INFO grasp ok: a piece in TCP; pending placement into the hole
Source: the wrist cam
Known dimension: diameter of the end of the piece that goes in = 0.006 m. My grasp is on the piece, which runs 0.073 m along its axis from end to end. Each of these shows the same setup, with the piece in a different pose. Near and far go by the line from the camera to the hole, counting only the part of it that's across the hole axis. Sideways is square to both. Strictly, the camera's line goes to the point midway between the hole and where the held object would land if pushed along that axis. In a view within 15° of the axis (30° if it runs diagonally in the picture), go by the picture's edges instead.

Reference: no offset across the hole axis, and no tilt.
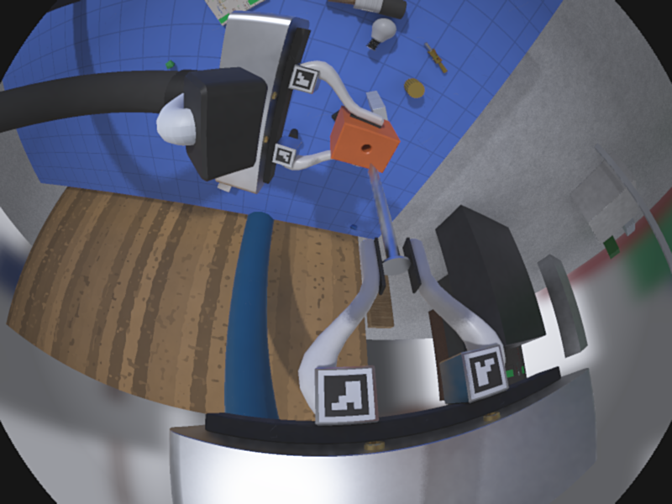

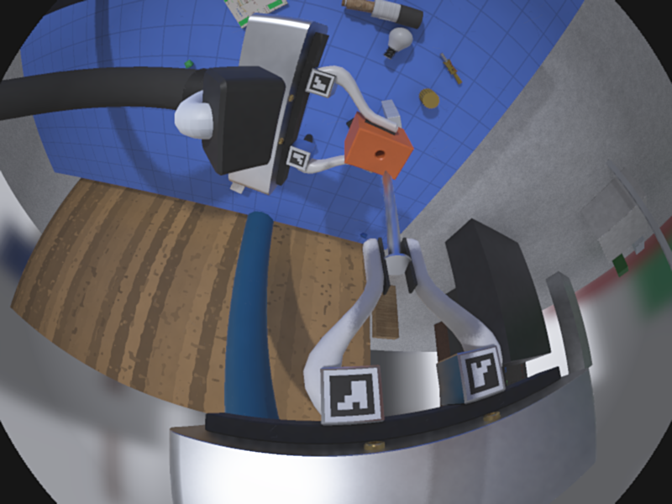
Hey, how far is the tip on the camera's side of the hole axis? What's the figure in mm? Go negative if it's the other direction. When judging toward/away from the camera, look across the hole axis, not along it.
-2.5
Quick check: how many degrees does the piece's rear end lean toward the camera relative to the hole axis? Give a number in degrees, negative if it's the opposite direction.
3
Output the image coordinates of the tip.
(385, 170)
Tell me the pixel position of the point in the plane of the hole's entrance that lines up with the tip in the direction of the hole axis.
(382, 157)
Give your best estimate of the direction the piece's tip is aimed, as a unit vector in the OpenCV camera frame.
[0.10, -0.76, 0.64]

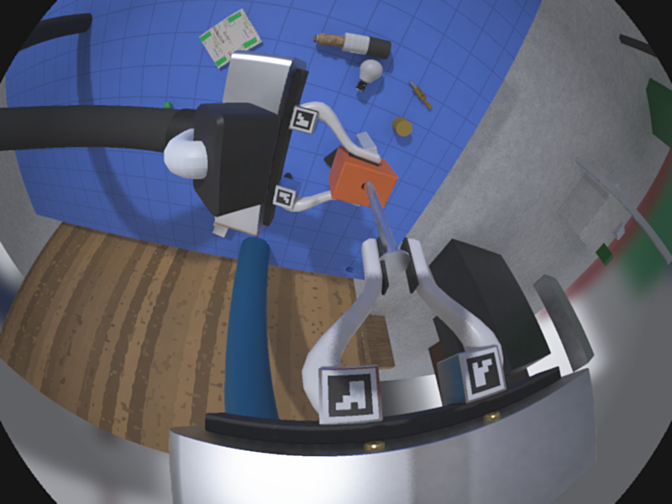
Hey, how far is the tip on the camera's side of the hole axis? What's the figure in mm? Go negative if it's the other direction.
9.7
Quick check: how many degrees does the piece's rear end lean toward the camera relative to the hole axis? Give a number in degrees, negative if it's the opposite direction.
1
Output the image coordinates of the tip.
(366, 180)
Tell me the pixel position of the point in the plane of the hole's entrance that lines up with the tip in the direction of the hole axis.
(363, 174)
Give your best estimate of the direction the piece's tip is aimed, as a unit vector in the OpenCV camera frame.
[-0.05, -0.68, 0.73]

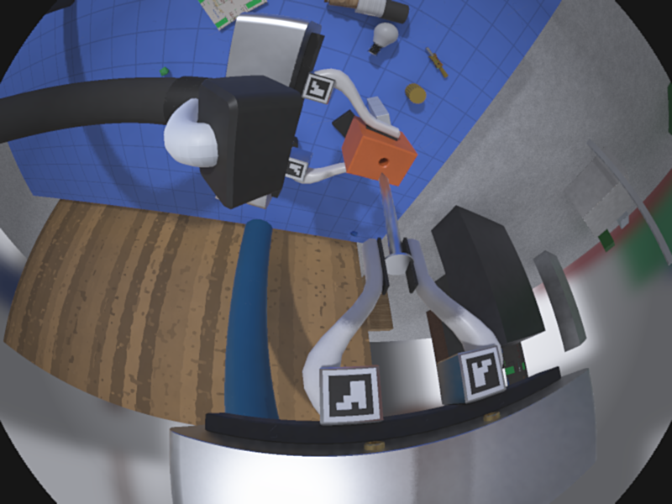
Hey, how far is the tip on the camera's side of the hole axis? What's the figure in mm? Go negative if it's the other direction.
-1.1
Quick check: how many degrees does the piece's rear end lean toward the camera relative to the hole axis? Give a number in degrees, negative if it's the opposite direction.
8
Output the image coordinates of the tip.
(381, 172)
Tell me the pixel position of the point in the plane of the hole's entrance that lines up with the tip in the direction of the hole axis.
(379, 166)
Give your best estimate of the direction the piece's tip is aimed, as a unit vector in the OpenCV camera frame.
[0.06, -0.75, 0.66]

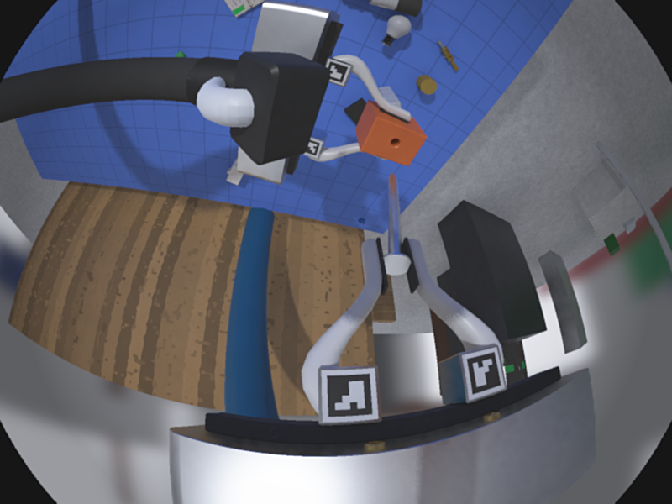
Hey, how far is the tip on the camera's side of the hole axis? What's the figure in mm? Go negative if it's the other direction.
-3.9
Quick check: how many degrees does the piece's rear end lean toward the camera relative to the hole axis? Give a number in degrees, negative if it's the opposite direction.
11
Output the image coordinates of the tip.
(391, 172)
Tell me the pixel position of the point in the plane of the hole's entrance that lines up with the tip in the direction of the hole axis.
(384, 152)
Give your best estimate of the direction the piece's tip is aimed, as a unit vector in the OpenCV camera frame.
[0.16, -0.75, 0.65]

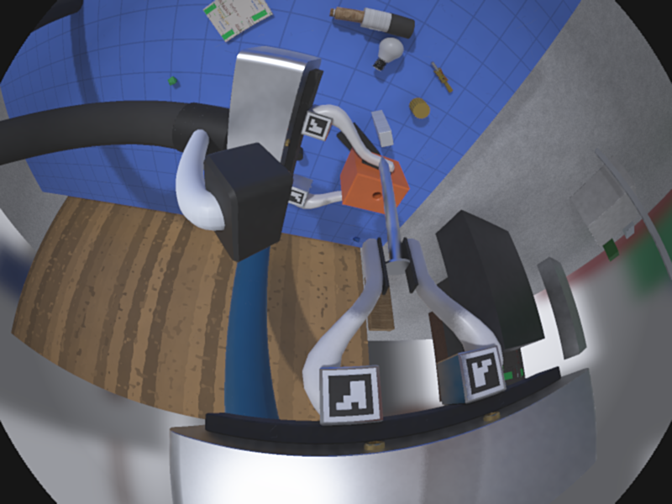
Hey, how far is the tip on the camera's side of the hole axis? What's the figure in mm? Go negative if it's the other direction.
32.3
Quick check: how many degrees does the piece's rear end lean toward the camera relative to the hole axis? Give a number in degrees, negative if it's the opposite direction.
-4
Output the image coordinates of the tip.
(382, 156)
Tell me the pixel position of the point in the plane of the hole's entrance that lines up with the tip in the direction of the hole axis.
(381, 154)
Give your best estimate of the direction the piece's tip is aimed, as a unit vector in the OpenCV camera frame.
[0.04, -0.86, 0.50]

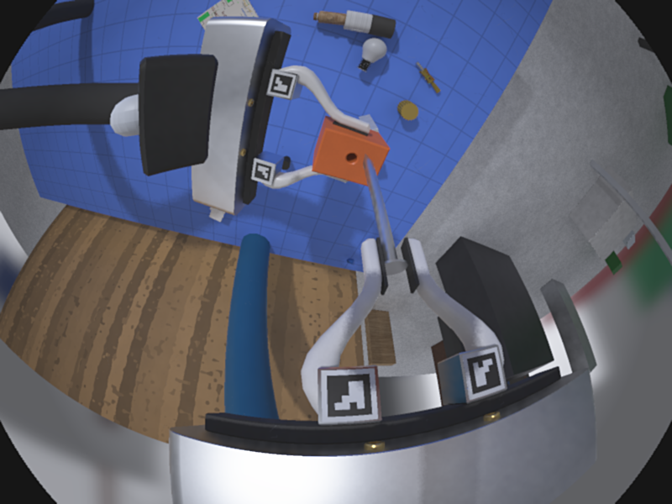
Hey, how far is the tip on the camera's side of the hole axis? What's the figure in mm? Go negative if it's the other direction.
0.2
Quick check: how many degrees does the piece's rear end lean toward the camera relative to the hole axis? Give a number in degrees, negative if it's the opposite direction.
-16
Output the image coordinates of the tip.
(365, 154)
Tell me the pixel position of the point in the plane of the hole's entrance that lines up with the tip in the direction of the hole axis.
(365, 154)
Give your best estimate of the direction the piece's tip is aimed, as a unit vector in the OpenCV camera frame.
[-0.08, -0.87, 0.49]

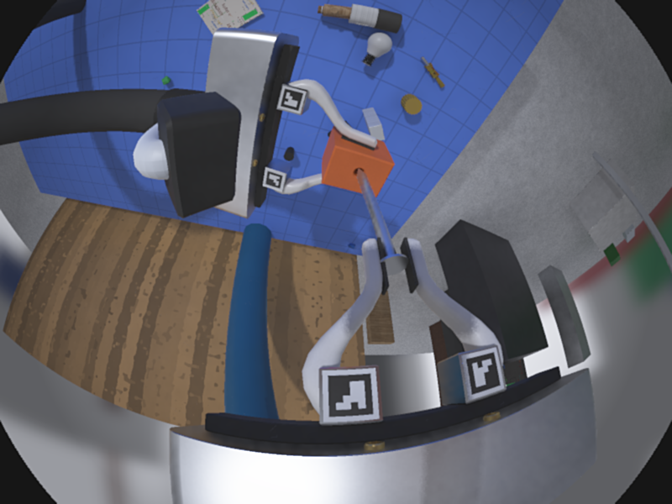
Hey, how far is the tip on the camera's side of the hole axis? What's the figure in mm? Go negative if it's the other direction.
4.8
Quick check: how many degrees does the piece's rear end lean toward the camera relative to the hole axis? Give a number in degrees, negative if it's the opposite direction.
-1
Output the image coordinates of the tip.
(358, 168)
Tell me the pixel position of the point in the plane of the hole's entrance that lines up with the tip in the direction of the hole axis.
(358, 166)
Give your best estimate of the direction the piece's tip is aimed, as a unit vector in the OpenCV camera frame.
[-0.12, -0.77, 0.63]
